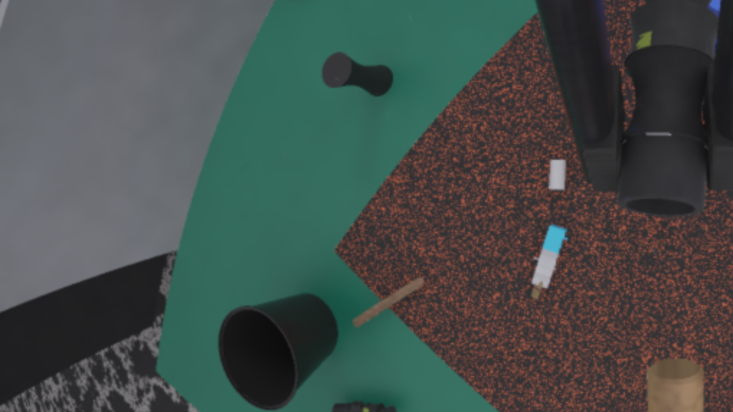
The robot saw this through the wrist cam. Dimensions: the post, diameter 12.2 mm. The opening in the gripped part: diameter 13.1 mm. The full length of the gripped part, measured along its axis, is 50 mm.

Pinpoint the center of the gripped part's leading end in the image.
[660, 207]
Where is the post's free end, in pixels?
[675, 368]
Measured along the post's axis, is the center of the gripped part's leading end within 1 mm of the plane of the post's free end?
No
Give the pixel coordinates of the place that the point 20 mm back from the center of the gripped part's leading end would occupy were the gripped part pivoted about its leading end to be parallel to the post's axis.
[658, 100]
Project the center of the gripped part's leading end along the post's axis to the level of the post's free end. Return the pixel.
[663, 374]
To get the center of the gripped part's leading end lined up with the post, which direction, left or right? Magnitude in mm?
2 mm right
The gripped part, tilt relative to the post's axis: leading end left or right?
Left
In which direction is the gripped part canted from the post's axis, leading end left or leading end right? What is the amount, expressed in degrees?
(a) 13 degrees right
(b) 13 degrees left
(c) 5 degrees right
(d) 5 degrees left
d
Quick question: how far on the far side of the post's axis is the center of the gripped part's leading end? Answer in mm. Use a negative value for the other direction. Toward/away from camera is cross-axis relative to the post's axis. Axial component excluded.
-3
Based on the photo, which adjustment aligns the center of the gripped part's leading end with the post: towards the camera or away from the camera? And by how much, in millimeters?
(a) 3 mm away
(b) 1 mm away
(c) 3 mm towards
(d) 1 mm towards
a
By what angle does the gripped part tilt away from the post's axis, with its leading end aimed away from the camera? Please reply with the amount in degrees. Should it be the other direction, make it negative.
-21
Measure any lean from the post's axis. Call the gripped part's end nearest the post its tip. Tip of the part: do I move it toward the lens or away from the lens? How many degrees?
Away from the lens, 21°
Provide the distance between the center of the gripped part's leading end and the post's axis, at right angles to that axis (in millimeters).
4
